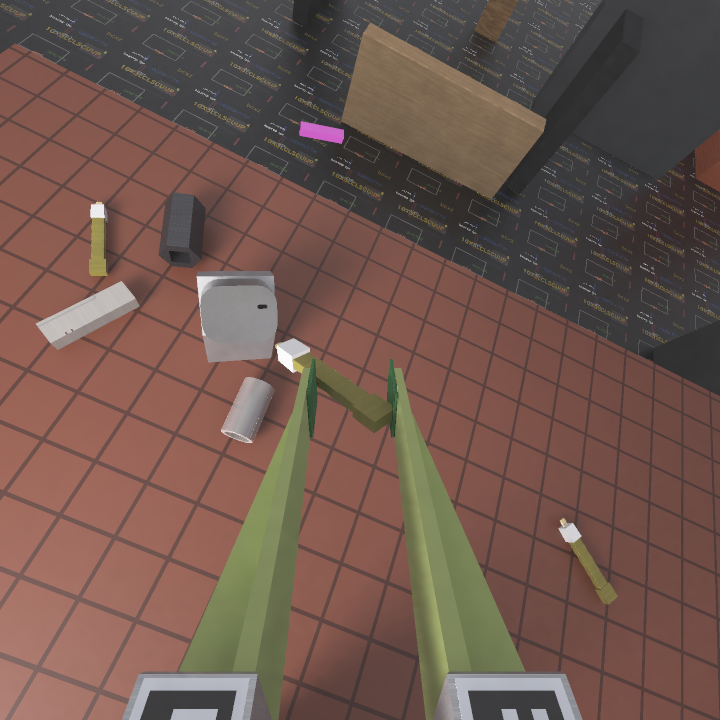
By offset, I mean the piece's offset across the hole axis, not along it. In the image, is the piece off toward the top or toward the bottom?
Bottom
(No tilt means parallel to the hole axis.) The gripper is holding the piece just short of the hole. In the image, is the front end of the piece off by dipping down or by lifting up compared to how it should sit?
up
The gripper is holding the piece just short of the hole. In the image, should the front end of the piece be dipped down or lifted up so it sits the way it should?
down
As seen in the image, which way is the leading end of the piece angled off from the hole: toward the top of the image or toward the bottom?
top
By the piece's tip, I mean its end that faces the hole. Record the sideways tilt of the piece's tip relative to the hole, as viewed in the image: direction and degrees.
Left, 26°
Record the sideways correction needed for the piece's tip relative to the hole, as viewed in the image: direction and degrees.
Right, 26°
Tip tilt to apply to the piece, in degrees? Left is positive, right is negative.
-26°
